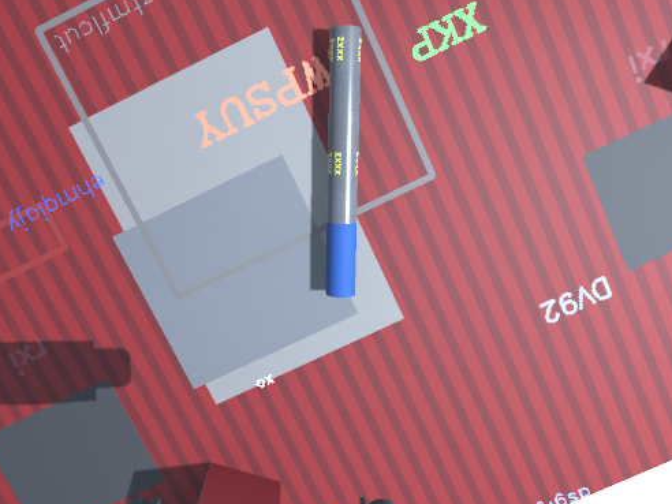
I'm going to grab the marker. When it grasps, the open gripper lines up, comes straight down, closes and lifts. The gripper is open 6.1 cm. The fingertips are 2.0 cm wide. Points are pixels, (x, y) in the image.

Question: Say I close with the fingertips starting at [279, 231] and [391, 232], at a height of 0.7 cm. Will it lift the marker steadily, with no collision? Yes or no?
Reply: Yes
